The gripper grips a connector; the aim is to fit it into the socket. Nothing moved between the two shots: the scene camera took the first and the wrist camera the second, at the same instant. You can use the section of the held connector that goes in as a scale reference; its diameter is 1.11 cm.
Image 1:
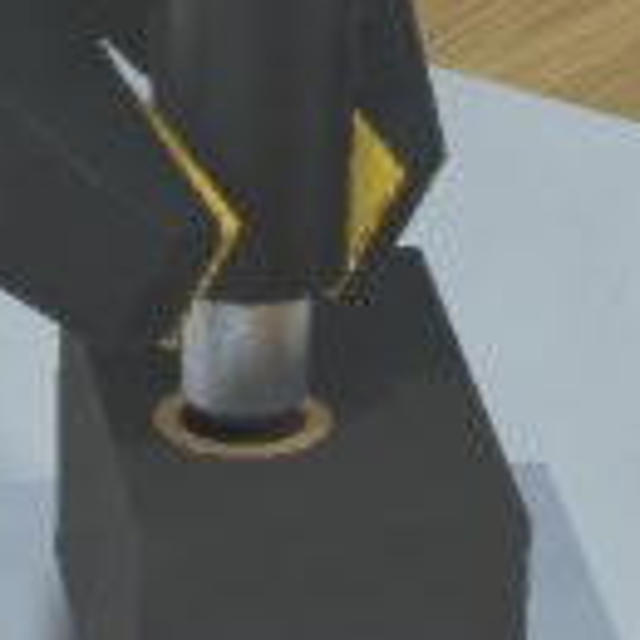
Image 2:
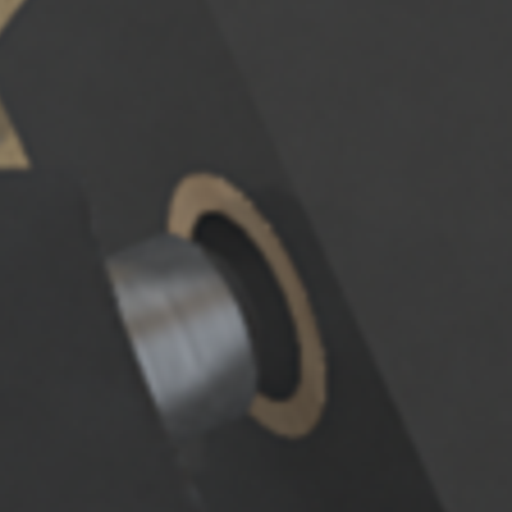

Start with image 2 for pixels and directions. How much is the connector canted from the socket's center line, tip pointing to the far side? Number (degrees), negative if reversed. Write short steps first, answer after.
If it were straight, the connector would be seen about 67° from end-on
It's seen about 67° from end-on
Its tail end leans 67 - 67 = 0°
Final answer: 0
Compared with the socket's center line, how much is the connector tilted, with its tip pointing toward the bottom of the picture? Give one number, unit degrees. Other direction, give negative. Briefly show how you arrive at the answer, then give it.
Tip at (226, 314)
10 mm back along its center line: (71, 382)
If it were straight, that would be at (71, 383)
The difference has a component of 0.9 px toward the top of the picture
At about 18.36 px/mm, that's 0.9 / 18.36 = 0.0 mm
Its tail end leans asin(0.0 / 10) = 0° that way
Final answer: 0
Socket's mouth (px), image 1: (242, 418)
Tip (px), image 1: (243, 406)
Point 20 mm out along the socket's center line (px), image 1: (248, 213)
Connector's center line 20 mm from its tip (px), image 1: (249, 201)
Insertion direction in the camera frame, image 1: [-0.09, 0.91, 0.41]
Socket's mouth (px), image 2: (244, 306)
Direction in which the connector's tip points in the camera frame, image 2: [0.87, -0.38, 0.31]
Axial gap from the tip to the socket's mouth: 1.2 mm
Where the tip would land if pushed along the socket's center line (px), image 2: (244, 306)
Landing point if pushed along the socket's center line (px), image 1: (242, 418)
